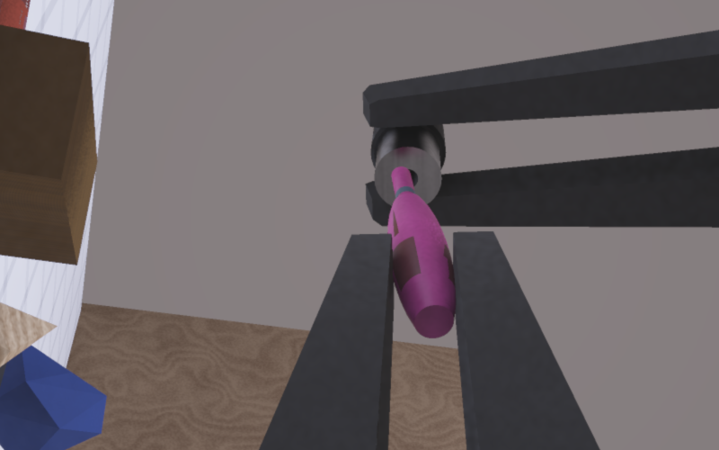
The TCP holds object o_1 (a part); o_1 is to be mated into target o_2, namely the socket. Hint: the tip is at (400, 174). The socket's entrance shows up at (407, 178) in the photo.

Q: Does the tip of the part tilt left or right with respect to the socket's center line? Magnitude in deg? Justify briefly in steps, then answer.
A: Tip at (400, 174)
50 mm back along its center line: (432, 313)
If it were straight, that would be at (396, 297)
The difference has a component of 36.8 px right
At about 6.77 px/mm, that's 36.8 / 6.77 = 5.4 mm
Its rear end leans asin(5.4 / 50) = 6° that way, so its tip points left
So: left, 6 degrees
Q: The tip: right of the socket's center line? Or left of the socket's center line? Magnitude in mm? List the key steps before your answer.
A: Tip at (400, 174), socket at (407, 178)
Gap along the axis ≈ 7.9 mm
Pushed straight in, it lands at (401, 161)
Its miss has a component of 7.0 px left
Scale that way ≈ 4.76 px/mm
Offset = 7.0 / 4.76 = 1.5 mm
So: left, 1.5 mm
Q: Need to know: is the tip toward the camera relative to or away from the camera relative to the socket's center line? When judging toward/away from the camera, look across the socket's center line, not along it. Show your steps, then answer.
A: Tip at (400, 174), socket at (407, 178)
Gap along the axis ≈ 7.9 mm
Pushed straight in, it lands at (401, 161)
Its miss has a component of 17.3 px toward the camera
Scale that way ≈ 4.46 px/mm
Offset = 17.3 / 4.46 = 3.9 mm
So: toward
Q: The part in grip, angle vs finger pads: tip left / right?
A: left
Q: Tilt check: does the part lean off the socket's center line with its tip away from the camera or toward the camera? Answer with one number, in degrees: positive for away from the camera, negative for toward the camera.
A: -3
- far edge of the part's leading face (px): (400, 183)
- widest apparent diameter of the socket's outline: 21 px
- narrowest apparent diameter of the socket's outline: 19 px
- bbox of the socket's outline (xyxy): [397, 169, 418, 188]
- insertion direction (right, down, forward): [0.01, -0.41, 0.91]
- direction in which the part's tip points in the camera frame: [-0.10, -0.46, 0.88]
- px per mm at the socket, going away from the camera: 4.4
